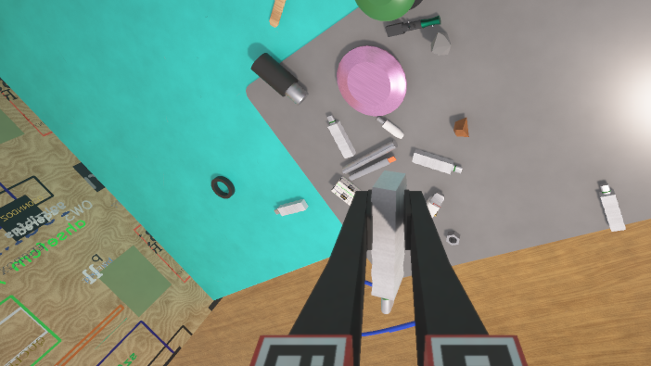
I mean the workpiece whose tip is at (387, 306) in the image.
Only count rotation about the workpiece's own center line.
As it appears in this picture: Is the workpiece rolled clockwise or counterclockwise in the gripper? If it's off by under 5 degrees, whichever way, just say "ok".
Clockwise

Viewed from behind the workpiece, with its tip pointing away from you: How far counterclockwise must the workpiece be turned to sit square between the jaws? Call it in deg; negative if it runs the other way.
+17

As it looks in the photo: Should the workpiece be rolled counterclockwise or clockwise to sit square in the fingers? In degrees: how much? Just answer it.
Counterclockwise, 17 degrees

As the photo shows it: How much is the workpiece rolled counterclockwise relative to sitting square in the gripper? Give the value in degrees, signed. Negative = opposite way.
-17
